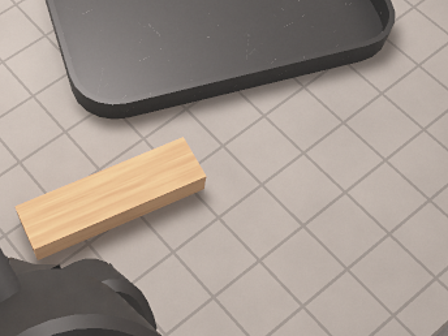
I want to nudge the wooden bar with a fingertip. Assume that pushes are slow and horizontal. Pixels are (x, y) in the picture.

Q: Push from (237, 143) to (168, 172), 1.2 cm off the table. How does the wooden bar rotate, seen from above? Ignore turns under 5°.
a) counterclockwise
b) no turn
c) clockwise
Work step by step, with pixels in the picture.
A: In the picture, it goes mostly left.
The center of mass is at (111, 197).
The push's line passes through the center of mass.
Pushing left, through the center of mass, slides it with almost no turn.
Answer: b
